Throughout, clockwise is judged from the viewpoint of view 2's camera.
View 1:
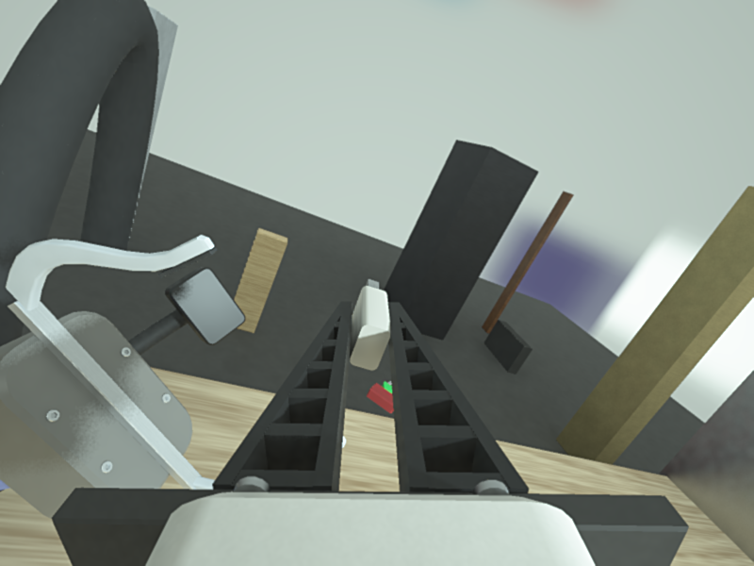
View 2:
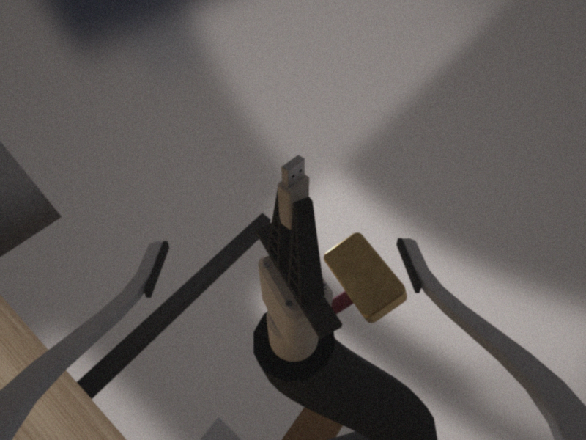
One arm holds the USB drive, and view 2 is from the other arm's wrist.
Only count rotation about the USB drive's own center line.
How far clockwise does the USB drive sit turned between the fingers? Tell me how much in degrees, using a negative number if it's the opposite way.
-18
